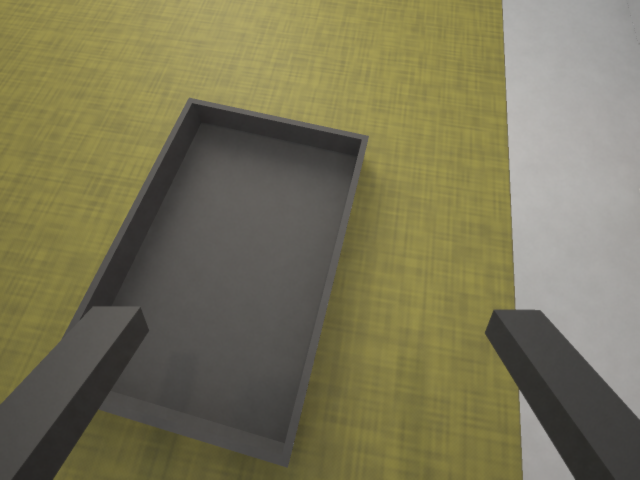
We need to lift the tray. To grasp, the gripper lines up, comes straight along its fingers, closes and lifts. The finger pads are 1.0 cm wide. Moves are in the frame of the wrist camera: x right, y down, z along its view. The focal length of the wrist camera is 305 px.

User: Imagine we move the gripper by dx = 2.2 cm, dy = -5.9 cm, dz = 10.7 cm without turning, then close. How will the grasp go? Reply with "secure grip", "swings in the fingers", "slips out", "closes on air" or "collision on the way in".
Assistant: secure grip

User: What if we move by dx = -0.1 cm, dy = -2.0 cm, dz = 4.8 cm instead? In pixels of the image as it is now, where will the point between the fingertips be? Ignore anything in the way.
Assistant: [316, 248]

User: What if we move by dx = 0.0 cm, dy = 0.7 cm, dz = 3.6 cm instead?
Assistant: [318, 312]
